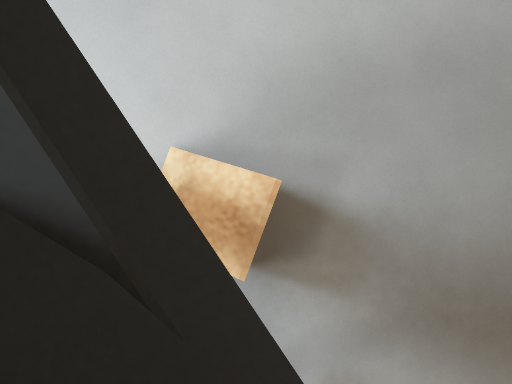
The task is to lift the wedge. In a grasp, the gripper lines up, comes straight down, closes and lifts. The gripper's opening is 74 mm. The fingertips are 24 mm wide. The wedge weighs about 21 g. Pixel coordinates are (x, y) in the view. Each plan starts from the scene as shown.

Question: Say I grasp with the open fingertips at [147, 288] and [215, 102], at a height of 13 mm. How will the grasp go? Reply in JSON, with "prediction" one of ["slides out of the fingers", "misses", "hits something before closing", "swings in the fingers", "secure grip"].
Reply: {"prediction": "secure grip"}

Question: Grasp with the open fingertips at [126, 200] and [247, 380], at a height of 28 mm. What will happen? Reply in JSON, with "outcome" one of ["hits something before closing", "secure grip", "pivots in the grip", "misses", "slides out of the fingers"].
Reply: {"outcome": "slides out of the fingers"}
